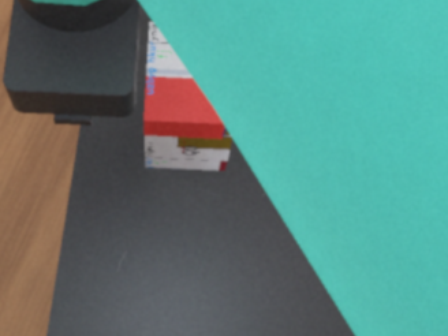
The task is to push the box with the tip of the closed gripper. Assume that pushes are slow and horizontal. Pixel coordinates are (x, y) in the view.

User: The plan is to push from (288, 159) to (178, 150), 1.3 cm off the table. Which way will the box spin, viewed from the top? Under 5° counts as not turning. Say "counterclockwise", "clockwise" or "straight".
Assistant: clockwise
